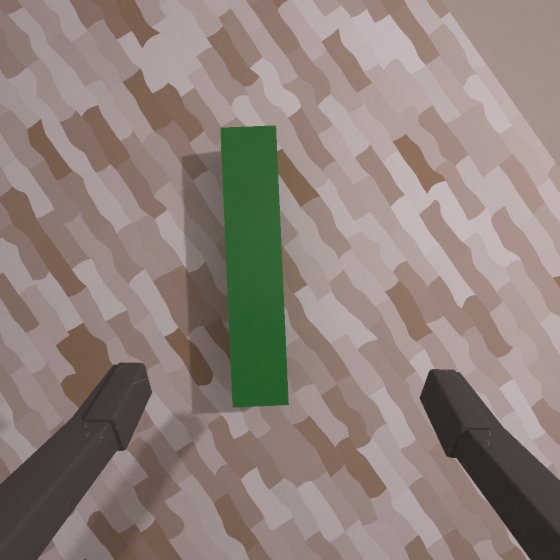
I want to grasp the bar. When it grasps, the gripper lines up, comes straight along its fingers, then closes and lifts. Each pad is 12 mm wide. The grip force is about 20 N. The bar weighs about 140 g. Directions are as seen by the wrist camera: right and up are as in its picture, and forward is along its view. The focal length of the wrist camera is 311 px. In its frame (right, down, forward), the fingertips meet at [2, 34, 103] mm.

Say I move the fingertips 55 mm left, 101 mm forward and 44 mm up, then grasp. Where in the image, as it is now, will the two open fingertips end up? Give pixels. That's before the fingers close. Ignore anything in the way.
[130, 262] and [269, 265]

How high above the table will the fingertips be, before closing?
5 mm

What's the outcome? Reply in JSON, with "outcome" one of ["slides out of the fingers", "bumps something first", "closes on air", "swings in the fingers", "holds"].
{"outcome": "bumps something first"}
